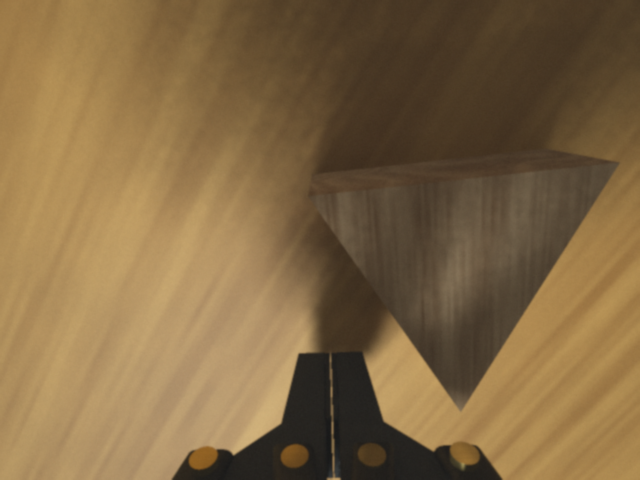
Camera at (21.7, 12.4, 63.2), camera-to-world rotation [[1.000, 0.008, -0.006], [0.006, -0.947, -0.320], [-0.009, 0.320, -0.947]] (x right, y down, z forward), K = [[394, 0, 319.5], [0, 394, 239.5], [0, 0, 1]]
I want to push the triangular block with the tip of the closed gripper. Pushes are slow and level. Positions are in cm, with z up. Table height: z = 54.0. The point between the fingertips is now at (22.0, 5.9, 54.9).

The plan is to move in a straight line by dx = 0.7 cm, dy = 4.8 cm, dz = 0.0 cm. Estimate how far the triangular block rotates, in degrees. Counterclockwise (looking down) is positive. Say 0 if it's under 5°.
-32

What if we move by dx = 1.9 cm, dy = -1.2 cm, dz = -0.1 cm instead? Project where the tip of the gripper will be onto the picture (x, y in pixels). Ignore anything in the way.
(404, 413)
